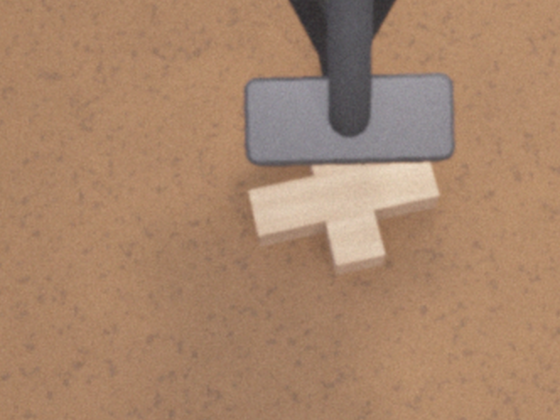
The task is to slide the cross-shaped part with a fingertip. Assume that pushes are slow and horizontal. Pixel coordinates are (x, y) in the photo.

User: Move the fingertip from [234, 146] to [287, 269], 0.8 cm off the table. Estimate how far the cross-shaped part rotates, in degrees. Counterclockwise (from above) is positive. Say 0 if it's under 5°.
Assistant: 48
